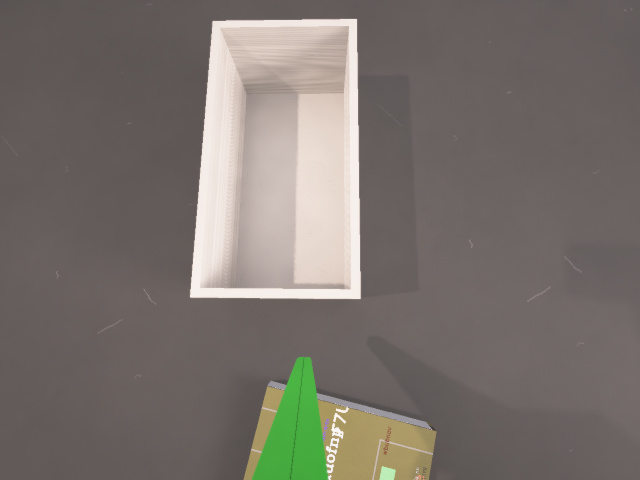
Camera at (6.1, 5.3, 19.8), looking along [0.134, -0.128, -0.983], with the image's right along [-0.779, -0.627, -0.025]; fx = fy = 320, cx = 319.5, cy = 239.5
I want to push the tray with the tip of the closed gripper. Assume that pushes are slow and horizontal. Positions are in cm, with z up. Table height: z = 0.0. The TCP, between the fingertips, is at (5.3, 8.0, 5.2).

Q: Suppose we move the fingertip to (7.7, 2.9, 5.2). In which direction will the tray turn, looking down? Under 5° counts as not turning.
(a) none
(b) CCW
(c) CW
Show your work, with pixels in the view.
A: The push goes from (304, 360) to (333, 235).
In the view, it goes mostly up.
The center of mass is at (288, 175). Projected to the push's height, it's at (281, 152).
The push's line passes right of the center of mass.
Pushing up, right of the center of mass, turns it counterclockwise.
Answer: b

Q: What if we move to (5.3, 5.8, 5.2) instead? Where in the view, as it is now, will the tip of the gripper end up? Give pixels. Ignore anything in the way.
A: (335, 320)

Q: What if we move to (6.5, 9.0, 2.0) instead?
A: (279, 350)

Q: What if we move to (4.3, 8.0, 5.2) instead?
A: (323, 377)

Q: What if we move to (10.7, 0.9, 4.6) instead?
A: (312, 172)
